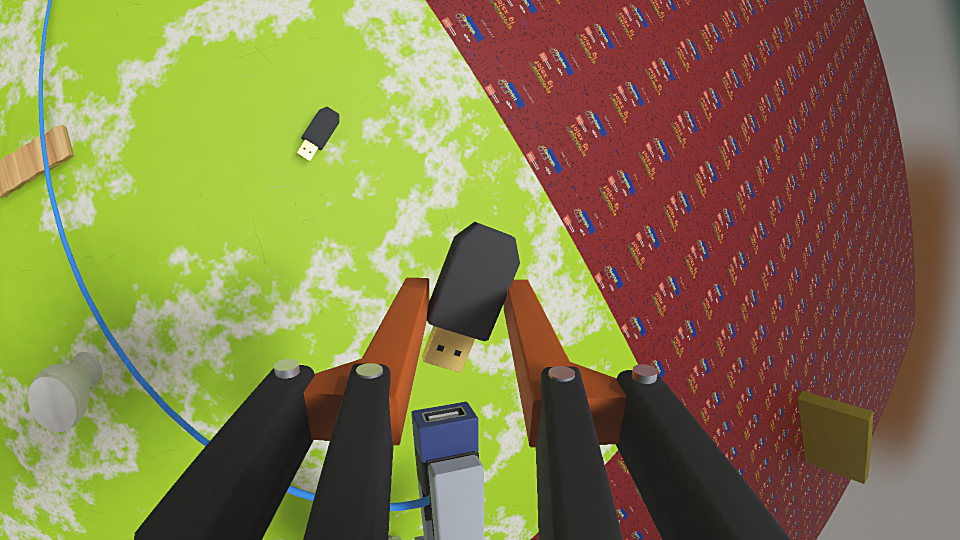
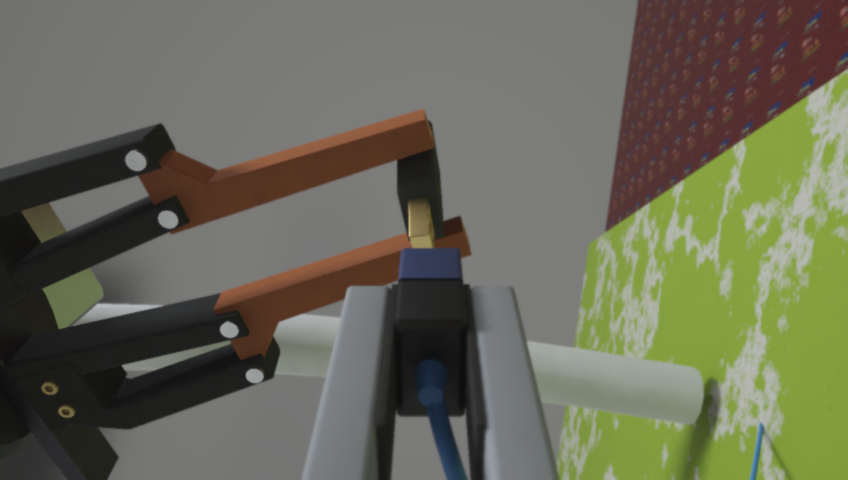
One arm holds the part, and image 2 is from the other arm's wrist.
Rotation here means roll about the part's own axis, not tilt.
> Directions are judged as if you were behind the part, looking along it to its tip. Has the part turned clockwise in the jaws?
No
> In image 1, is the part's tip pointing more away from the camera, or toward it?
Away
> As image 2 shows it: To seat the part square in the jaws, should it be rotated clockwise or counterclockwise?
Counterclockwise
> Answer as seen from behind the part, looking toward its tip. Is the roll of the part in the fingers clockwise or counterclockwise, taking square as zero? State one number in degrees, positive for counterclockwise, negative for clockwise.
11
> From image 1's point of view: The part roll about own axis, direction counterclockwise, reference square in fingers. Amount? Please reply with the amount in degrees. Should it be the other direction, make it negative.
11
